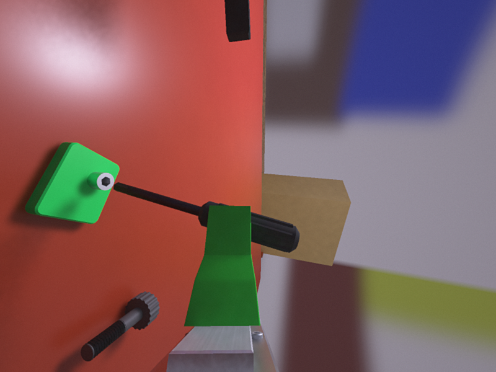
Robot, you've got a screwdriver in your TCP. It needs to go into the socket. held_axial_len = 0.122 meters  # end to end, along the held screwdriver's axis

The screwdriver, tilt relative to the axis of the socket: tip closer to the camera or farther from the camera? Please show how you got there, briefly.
If it were straight, the screwdriver would be seen about 42° from end-on
It's seen about 50° from end-on
Its back end leans 50 - 42 = 8° farther from the camera, so its tip points closer to the camera
Answer: Closer
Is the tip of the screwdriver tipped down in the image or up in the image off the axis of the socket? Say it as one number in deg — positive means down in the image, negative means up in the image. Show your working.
Tip at [116, 186]
50 mm back along its center line: [185, 207]
If it were straight, that would be at [183, 194]
The difference has a component of 12.6 px down in the image
At about 1.61 px/mm, that's 12.6 / 1.61 = 7.8 mm
Its back end leans asin(7.8 / 50) = 9° that way, so its tip points up in the image
Answer: -9
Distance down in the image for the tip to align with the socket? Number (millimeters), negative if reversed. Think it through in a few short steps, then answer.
Tip at [116, 186], socket at [105, 181]
Gap along the axis ≈ 10.2 mm
Pushed straight in, it lands at [104, 184]
Its miss has a component of 3.5 px down in the image
Scale that way ≈ 1.47 px/mm
Offset = 3.5 / 1.47 = 2.4 mm
Answer: -2.4
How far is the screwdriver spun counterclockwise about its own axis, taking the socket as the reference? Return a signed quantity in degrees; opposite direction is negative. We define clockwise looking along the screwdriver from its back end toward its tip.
-7
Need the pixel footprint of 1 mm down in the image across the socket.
1.5
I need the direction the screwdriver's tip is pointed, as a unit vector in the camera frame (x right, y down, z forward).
[-0.96, -0.27, 0.10]
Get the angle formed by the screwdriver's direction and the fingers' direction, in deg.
73 degrees
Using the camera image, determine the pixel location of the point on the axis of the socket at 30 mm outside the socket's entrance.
[142, 185]
